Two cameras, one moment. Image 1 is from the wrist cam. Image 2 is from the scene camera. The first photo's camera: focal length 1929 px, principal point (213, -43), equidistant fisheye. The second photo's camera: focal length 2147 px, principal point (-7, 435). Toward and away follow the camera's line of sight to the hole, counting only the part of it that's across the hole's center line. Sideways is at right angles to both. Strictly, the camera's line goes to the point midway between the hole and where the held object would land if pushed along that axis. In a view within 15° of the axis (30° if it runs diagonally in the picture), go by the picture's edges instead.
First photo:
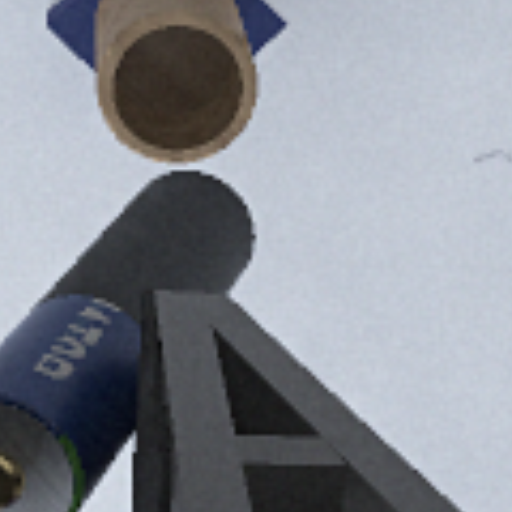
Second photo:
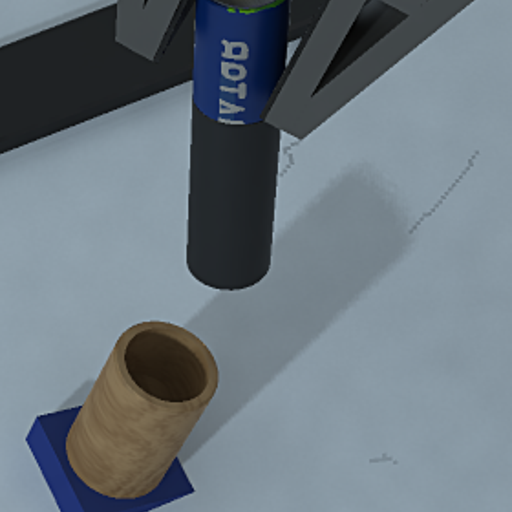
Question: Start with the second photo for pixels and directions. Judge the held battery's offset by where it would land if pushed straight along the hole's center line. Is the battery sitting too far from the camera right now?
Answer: No

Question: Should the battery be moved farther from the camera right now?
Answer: Yes

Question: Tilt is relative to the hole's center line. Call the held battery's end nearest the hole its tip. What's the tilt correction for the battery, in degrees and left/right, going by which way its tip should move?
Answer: 18° left

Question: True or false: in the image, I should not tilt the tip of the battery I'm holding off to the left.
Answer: False

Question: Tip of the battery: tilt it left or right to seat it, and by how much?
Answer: Left by 18°
